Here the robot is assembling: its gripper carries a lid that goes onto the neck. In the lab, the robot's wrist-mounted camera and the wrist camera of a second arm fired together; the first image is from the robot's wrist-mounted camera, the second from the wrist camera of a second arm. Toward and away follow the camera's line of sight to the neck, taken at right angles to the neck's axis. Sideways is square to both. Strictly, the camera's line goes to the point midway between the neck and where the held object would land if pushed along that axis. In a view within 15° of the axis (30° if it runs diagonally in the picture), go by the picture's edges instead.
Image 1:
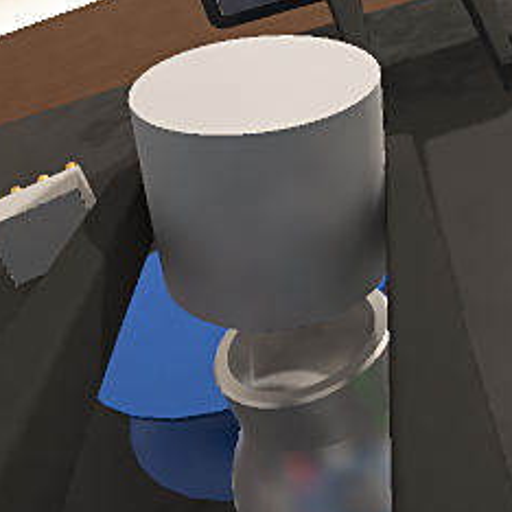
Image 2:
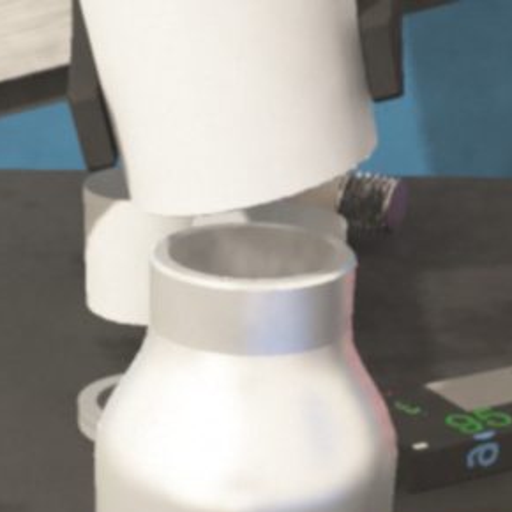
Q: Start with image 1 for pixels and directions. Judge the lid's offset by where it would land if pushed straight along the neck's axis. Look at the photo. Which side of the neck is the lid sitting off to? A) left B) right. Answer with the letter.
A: B
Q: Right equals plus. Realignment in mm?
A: -1 mm
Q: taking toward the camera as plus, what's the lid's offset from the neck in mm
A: -3 mm
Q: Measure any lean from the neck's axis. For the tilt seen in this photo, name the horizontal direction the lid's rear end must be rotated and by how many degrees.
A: Left, 13°
